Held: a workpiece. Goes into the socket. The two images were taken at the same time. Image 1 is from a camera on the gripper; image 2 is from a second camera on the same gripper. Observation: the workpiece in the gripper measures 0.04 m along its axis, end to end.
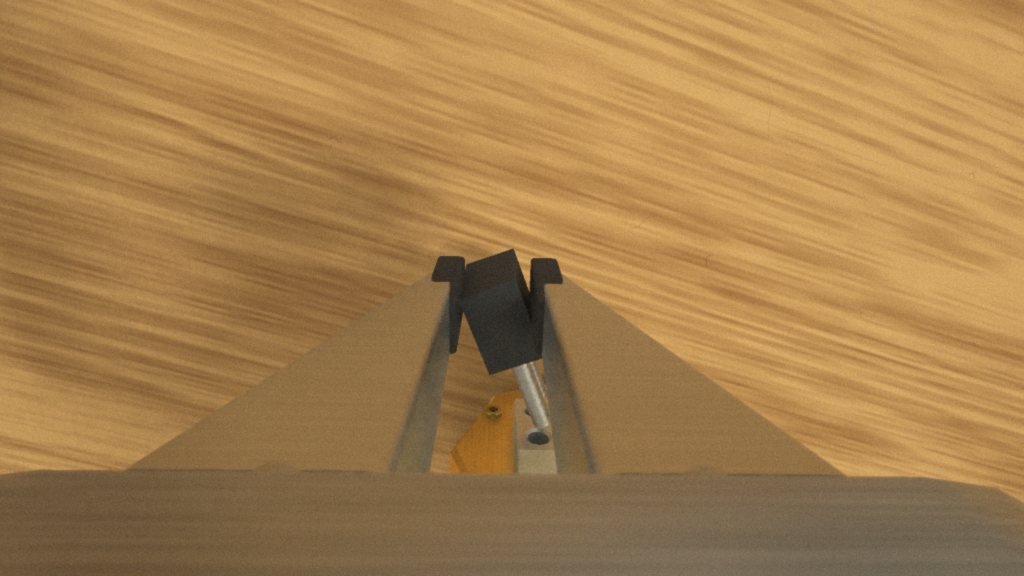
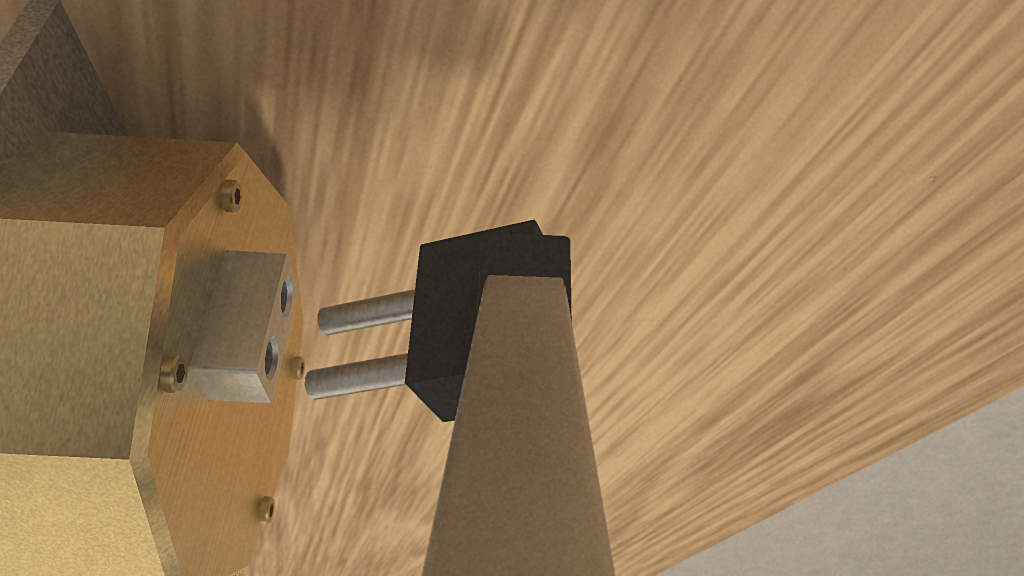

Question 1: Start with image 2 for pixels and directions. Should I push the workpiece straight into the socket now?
No. Tilt the workpiece's back end 12° toward the bottom of the picture and 19° to the far side, pivoting on its leading end. Shift the workpiece 3.8 mm toward the top of the picture and 2.0 mm to the far side. Then slide it straight in.
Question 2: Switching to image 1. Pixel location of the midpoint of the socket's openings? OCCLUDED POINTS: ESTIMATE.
(536, 422)
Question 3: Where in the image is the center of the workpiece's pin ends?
(540, 408)
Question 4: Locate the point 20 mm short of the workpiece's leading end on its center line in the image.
(515, 342)
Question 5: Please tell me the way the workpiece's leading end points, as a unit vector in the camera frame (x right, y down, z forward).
[0.33, 0.89, 0.33]
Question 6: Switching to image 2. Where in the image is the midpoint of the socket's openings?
(279, 326)
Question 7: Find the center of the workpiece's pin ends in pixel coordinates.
(319, 352)
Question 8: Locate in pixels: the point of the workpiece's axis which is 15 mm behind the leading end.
(401, 337)
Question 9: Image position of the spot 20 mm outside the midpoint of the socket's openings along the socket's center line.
(399, 333)
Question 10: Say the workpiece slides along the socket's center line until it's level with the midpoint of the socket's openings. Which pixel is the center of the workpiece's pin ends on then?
(274, 349)
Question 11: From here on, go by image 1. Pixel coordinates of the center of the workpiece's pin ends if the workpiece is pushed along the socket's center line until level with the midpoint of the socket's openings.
(538, 432)
